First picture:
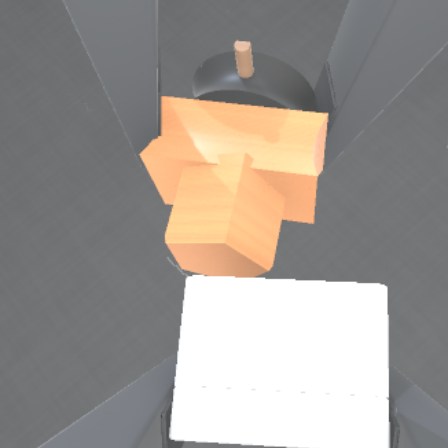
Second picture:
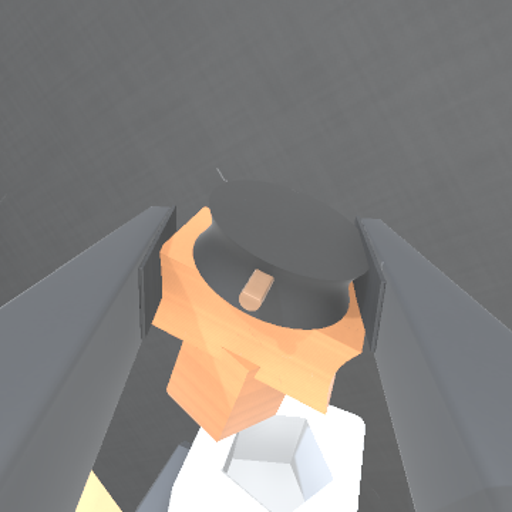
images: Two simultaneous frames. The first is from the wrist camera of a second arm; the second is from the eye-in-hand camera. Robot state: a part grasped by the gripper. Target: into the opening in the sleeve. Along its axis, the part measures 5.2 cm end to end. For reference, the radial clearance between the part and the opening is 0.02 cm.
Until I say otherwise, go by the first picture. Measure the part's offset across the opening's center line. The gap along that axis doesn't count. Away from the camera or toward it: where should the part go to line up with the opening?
Toward it
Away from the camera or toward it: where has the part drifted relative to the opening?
Away from it
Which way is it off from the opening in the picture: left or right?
Left
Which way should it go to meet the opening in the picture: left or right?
Right
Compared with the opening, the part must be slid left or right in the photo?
Right
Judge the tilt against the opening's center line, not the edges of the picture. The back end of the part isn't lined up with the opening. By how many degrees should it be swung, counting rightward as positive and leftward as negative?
-7.2°
